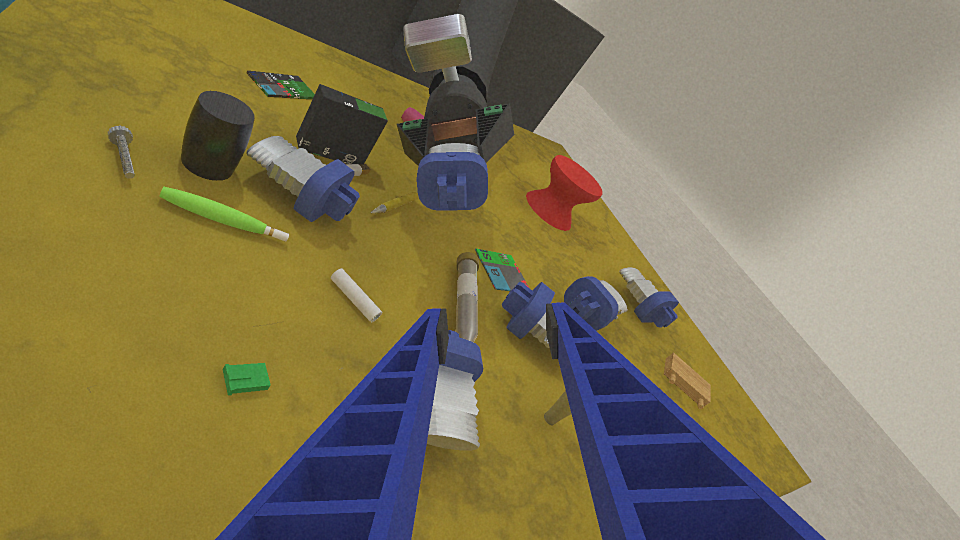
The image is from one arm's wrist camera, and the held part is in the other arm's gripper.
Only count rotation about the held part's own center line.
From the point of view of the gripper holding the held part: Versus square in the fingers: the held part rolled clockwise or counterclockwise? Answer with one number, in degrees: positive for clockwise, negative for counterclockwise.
-9

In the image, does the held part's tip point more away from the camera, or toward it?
toward
